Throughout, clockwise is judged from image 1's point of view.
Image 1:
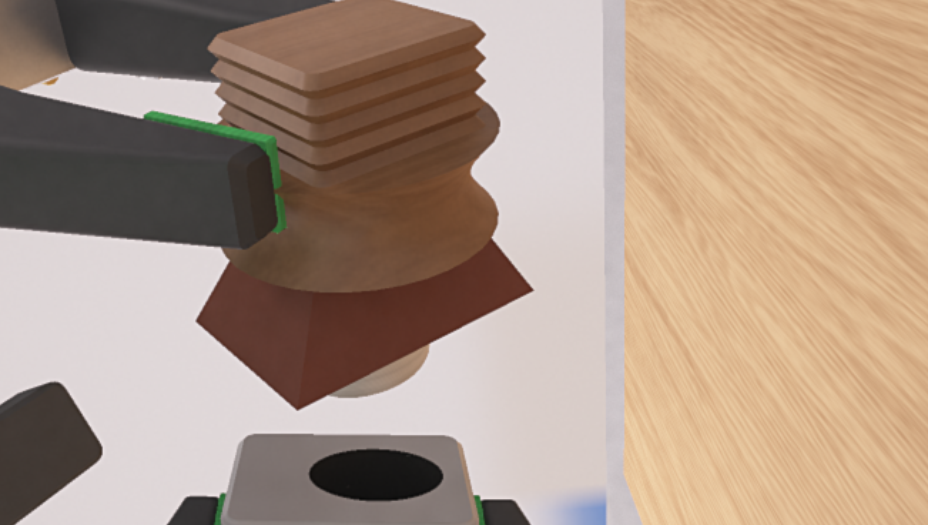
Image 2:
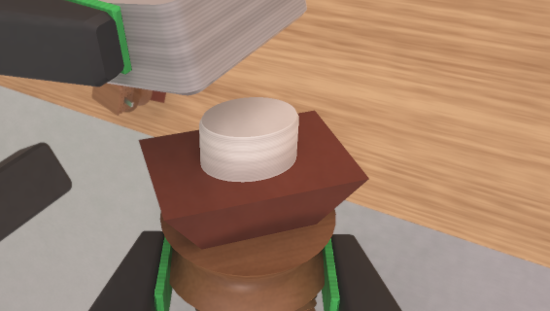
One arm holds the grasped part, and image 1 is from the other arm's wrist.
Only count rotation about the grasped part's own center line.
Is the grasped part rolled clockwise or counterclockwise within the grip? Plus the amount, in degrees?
clockwise, 18.8°
